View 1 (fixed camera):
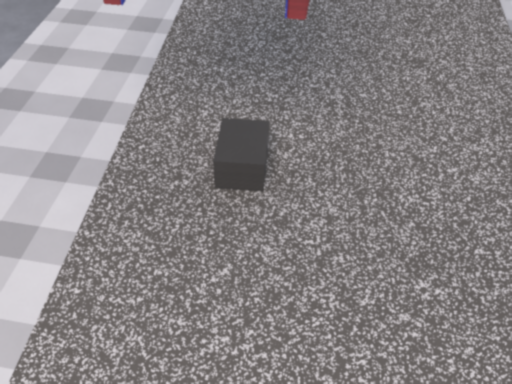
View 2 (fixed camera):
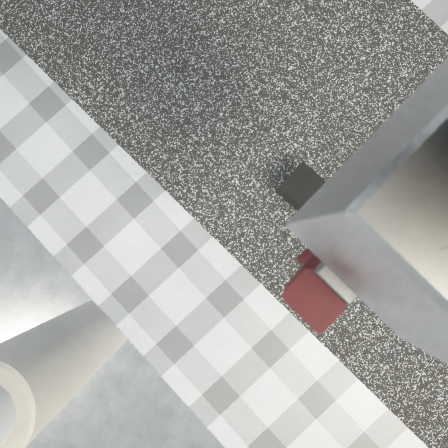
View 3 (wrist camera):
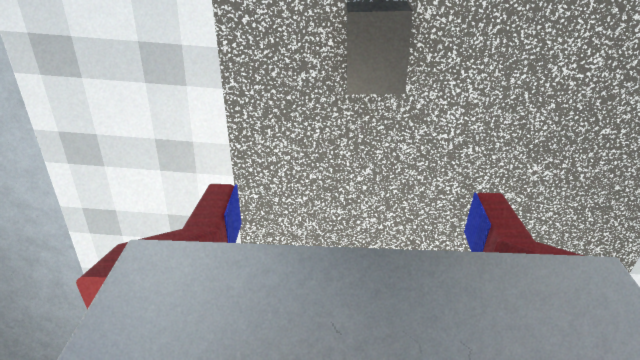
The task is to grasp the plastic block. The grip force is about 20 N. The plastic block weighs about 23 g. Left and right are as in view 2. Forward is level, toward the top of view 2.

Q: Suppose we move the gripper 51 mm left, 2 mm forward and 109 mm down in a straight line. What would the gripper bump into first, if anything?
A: The plastic block
